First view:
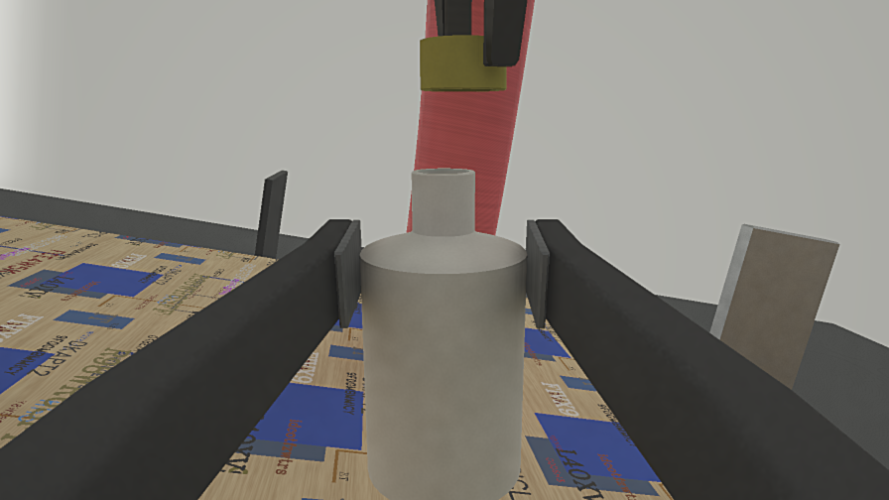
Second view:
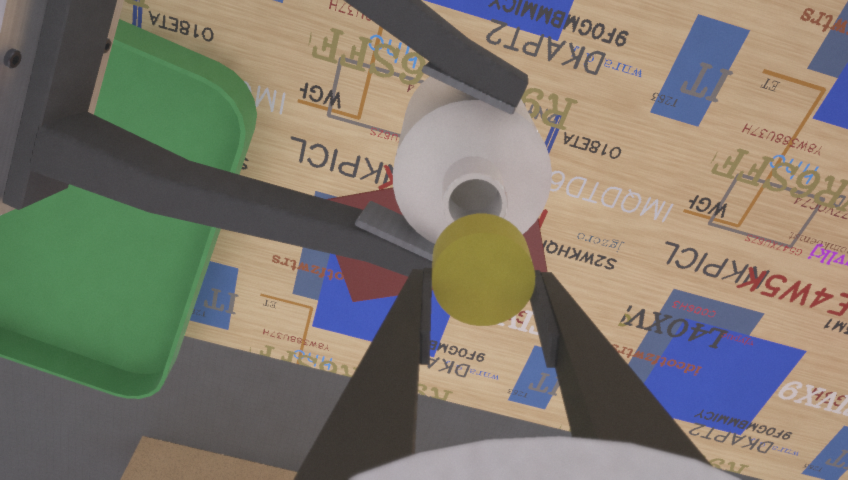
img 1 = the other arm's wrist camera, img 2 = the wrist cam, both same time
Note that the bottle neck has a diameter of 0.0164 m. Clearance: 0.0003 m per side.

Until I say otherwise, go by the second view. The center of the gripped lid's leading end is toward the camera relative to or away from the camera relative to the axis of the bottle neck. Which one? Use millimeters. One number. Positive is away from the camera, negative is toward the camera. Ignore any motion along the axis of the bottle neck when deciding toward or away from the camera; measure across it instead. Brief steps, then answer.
The second view: leading end at [480, 258], bottle neck at [475, 204]
The first view: leading end at [463, 90], bottle neck at [443, 171]
Let g be the gap along the axis, d the offset away from the second view's camera, and s the offset to the right in the second view
s ≈ -0.4 mm
In the second view it looks 12.1 mm out along the axis: 0.33 g + 0.94 d = 12.1
In the first view it looks 20.2 mm out along the axis: 1.0 g + 0.05 d + 0.08 s = 20.2
Solving: g = 19.9 mm, d = 5.9 mm
So: 5.9
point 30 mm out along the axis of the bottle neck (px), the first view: [442, 47]
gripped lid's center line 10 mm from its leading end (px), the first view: [463, 48]
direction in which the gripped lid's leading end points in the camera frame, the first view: [0.00, 0.97, 0.23]
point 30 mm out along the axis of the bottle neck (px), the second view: [481, 252]
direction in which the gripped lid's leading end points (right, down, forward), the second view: [0.02, -0.38, 0.93]
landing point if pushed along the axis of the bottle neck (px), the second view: [476, 226]
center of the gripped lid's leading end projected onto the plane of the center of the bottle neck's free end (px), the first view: [462, 170]
